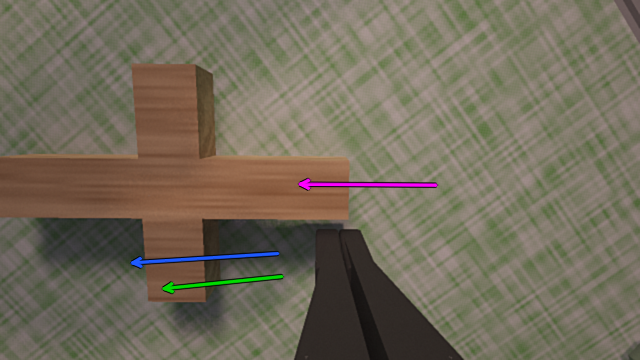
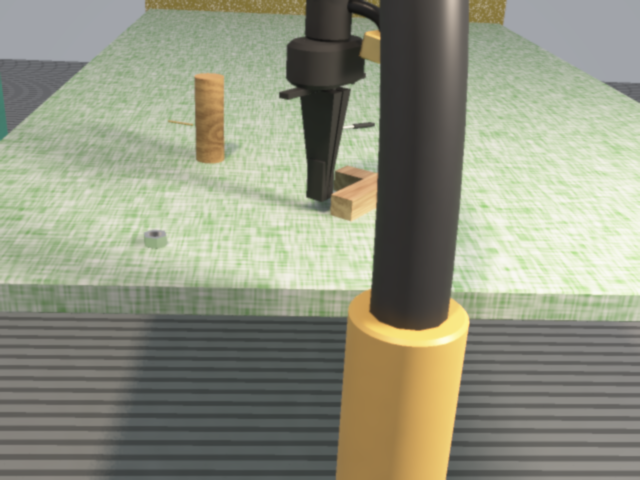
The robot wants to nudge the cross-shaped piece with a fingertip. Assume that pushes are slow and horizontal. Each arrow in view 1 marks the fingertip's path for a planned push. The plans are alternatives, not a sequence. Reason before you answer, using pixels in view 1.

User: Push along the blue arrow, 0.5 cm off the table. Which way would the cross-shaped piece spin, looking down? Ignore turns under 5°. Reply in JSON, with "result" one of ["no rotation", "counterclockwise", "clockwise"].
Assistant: Center of mass: (181, 184)
Path: (277, 253) to (132, 262)
Looking along the push, its line passes 3.8 cm left of the center of mass.
Pushing on the left turns it clockwise.
Answer: {"result": "clockwise"}

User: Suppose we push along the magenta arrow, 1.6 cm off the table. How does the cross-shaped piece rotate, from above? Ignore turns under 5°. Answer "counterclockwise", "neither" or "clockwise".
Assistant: Center of mass: (181, 184)
Path: (435, 185) to (300, 184)
Looking along the push, its line passes 0.1 cm right of the center of mass.
That leaves almost no lever to turn it.
Answer: neither
